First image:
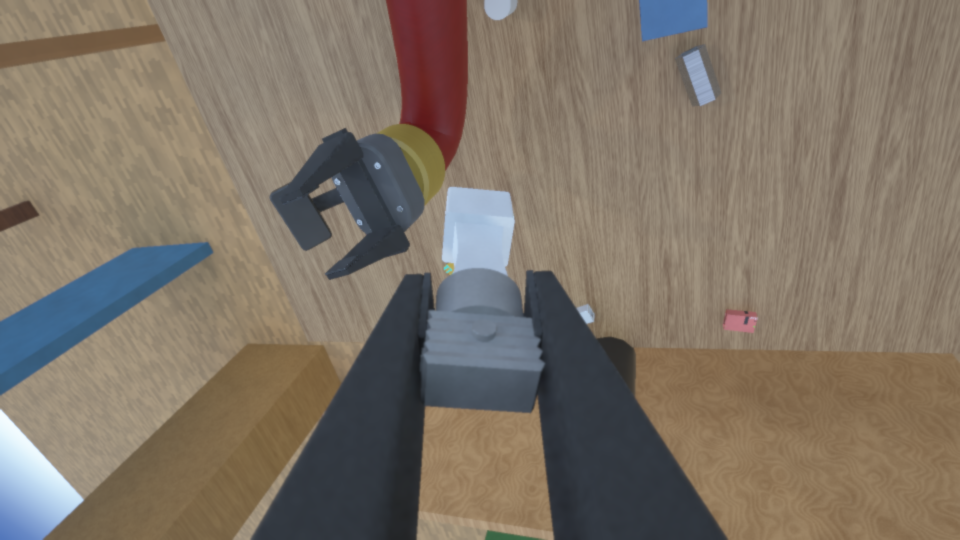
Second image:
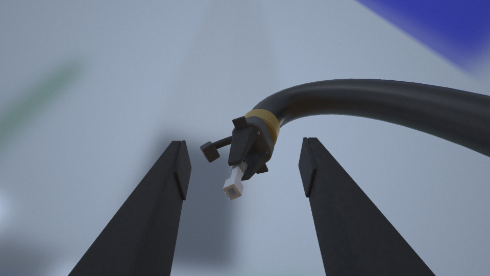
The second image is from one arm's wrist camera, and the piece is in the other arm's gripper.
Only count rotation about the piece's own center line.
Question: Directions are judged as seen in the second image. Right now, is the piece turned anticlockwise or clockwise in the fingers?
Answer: anticlockwise
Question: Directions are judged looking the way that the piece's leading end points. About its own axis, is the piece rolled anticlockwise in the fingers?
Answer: no
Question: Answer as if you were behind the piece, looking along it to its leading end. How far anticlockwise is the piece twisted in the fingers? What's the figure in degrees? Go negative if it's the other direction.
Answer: -7
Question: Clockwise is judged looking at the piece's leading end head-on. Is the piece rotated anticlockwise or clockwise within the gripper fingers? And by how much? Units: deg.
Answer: 7 degrees anticlockwise
